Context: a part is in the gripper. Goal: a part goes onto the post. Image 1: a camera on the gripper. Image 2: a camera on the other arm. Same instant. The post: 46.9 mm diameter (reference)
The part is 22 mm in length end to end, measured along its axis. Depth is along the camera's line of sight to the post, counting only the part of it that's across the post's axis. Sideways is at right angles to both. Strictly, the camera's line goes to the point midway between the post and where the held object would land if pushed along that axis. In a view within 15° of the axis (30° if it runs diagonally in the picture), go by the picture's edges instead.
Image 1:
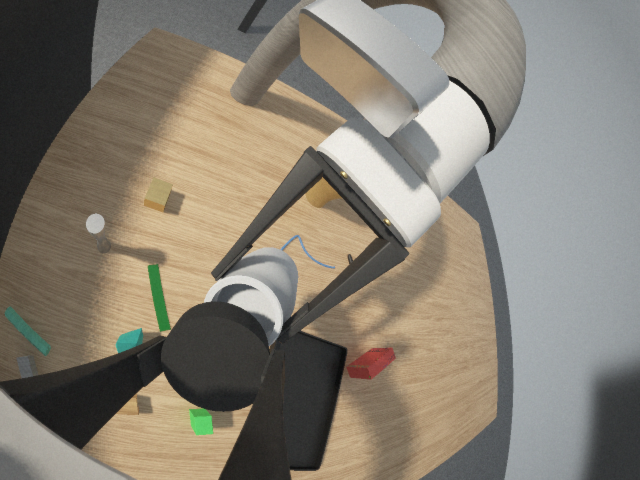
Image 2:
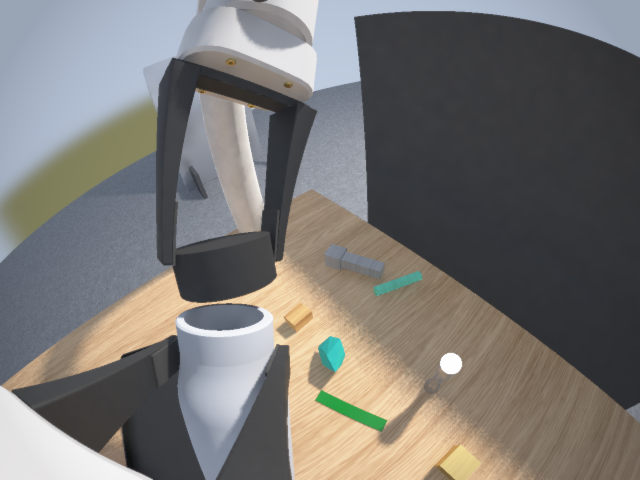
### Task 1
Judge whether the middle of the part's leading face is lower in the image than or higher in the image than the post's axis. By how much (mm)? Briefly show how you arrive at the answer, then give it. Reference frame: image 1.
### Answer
Leading end at (219, 347), post at (241, 316)
Gap along the axis ≈ 12.2 mm
Pushed straight on, it lands at (226, 338)
Its miss has a component of 22.7 px down in the image
Scale that way ≈ 1.62 px/mm
Offset = 22.7 / 1.62 = 14.0 mm
Final answer: 14.0 mm lower
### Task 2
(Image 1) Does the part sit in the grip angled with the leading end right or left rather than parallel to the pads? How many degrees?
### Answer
13° left
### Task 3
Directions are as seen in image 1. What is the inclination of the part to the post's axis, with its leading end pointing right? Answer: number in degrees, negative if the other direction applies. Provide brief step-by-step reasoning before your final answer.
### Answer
Leading end at (219, 347)
20 mm back along its center line: (216, 366)
If it were straight, that would be at (208, 365)
The difference has a component of 7.8 px right
At about 1.98 px/mm, that's 7.8 / 1.98 = 3.9 mm
Its rear end leans asin(3.9 / 20) = 11° that way, so its leading end points left
Final answer: -11
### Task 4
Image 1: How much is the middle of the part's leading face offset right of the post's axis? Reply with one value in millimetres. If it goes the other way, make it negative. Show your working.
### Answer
Leading end at (219, 347), post at (241, 316)
Gap along the axis ≈ 12.2 mm
Pushed straight on, it lands at (226, 338)
Its miss has a component of 17.4 px left
Scale that way ≈ 1.68 px/mm
Offset = 17.4 / 1.68 = 10.4 mm
Final answer: -10.4
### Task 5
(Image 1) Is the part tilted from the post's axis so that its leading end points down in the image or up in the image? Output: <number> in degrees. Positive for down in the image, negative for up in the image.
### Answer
-1
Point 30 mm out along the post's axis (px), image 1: (226, 338)
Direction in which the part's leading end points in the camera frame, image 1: [-0.25, -0.07, 0.97]
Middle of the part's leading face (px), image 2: (228, 283)
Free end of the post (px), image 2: (223, 315)
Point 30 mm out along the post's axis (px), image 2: (220, 252)
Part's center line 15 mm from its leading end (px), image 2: (222, 255)
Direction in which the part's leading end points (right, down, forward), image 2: [0.14, 0.98, 0.17]
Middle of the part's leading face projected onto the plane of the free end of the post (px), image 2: (229, 305)
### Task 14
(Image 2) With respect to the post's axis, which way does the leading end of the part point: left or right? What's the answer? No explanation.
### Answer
Right
